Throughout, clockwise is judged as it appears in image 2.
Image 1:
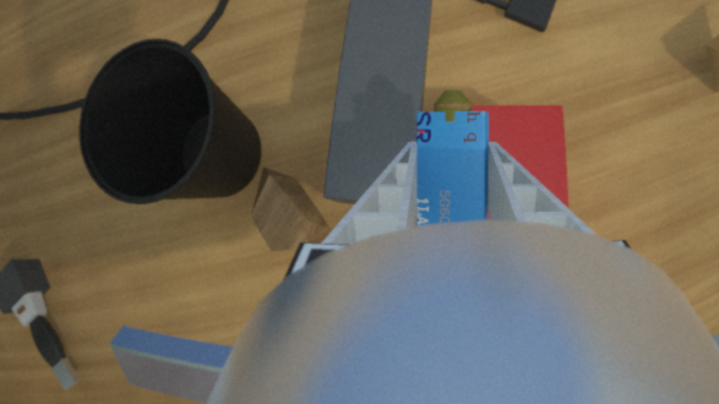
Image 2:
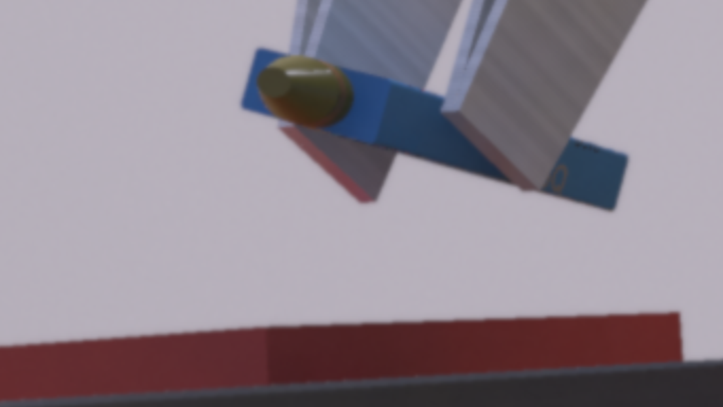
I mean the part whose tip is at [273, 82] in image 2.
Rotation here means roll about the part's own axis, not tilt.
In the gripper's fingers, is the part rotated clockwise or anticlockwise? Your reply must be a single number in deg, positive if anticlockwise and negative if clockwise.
-15.1
